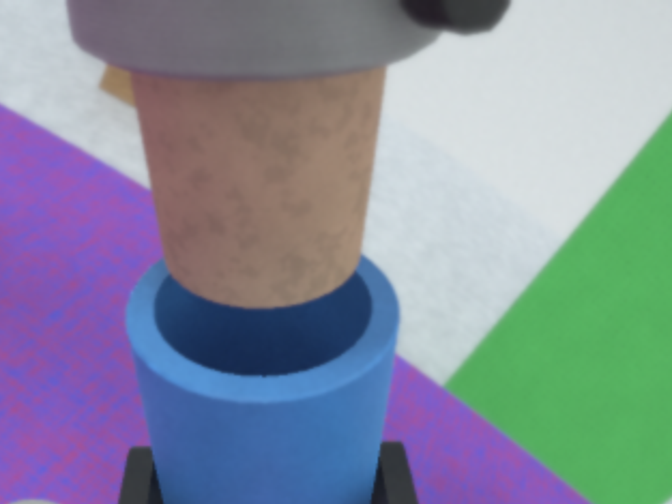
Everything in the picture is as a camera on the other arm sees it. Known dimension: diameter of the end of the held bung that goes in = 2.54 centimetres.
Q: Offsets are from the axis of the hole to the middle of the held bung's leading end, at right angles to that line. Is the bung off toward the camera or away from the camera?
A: away from the camera
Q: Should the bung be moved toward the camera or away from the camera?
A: toward the camera
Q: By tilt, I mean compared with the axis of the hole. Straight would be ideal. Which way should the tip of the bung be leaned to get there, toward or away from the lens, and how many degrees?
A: Toward the lens, 2°
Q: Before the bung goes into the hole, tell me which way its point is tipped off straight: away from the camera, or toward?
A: Away
